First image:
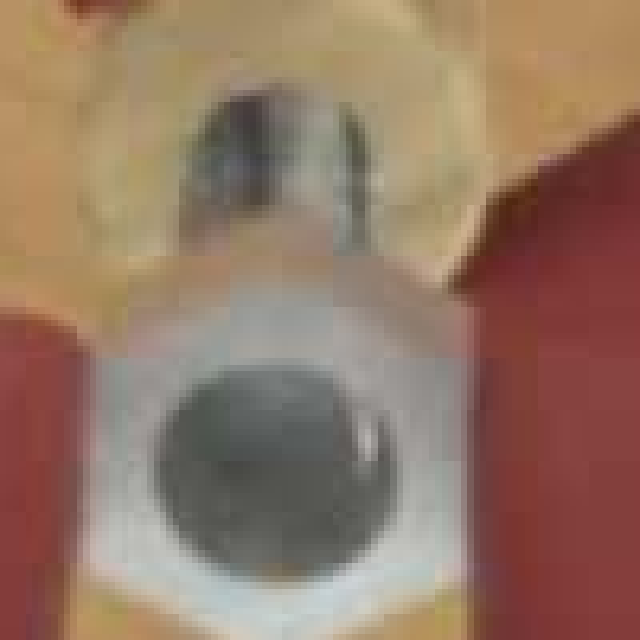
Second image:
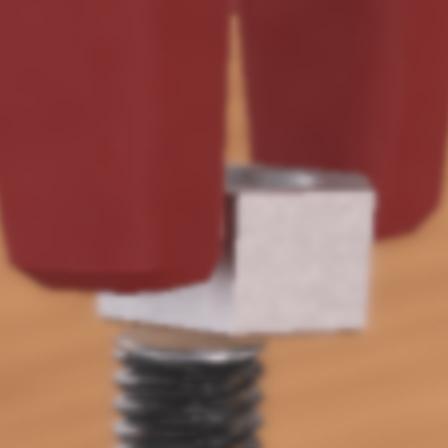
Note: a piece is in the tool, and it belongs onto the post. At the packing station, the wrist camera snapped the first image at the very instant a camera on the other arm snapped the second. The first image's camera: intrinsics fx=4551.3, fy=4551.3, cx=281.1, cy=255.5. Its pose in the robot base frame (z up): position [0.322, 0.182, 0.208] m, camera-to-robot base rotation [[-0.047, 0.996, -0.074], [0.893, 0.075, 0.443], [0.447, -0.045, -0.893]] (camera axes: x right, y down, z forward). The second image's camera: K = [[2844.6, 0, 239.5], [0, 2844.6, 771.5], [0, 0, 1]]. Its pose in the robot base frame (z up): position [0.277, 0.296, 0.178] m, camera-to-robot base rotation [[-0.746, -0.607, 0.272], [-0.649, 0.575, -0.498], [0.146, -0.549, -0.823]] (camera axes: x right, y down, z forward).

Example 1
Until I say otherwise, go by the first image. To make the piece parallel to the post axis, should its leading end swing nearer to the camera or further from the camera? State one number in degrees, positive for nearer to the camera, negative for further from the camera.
0

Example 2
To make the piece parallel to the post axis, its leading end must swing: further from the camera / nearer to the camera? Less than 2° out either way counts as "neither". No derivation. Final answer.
neither

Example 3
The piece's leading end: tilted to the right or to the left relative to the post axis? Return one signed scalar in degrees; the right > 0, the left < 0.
2

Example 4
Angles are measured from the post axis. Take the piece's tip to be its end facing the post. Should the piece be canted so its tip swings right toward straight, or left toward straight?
Left

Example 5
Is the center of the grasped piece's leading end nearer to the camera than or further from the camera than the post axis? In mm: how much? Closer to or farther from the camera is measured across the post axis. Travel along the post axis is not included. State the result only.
2.1 mm nearer

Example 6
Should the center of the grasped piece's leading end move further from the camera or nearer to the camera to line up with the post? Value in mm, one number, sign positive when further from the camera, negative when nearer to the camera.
2.1
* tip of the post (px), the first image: (262, 444)
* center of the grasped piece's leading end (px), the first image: (286, 390)
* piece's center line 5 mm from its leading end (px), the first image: (275, 473)
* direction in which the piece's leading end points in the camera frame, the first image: [0.06, -0.39, 0.92]
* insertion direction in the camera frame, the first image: [0.03, -0.39, 0.92]
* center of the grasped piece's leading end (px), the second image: (230, 318)
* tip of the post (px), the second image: (190, 336)
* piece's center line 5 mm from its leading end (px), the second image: (237, 180)
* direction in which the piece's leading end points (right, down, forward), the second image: [-0.05, 0.95, 0.30]
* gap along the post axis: 1.0 mm
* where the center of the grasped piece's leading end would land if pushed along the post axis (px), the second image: (229, 345)
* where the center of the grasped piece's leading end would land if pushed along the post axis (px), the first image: (287, 374)

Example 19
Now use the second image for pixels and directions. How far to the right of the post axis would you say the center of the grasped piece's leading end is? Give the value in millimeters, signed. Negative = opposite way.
1.5

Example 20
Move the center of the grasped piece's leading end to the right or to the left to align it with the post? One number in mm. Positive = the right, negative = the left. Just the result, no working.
-1.5
